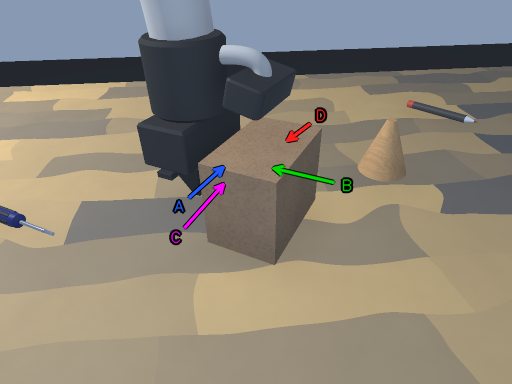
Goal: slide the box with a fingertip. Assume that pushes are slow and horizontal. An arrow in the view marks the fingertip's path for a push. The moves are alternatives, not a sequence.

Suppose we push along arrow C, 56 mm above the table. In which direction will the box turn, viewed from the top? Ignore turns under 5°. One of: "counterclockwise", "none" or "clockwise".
clockwise

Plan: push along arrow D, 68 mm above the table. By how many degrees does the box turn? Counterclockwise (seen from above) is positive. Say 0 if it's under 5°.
0

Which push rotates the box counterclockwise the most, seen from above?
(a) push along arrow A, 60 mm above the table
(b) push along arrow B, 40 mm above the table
(b)
